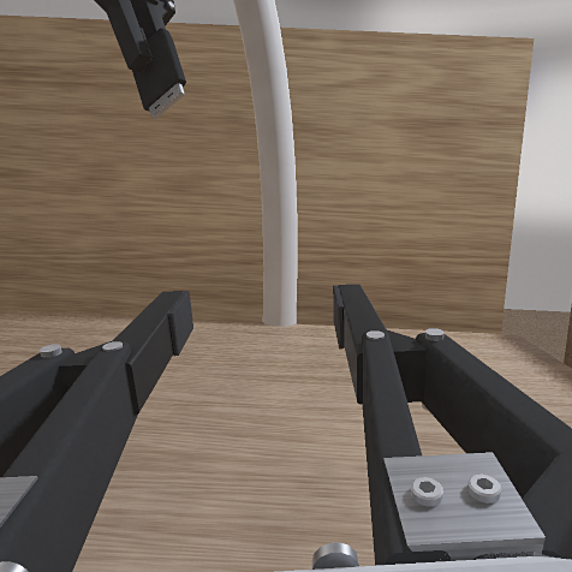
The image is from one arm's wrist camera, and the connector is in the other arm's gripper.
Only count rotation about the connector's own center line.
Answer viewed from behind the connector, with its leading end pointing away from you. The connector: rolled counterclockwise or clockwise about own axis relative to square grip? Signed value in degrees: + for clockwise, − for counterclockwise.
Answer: -5
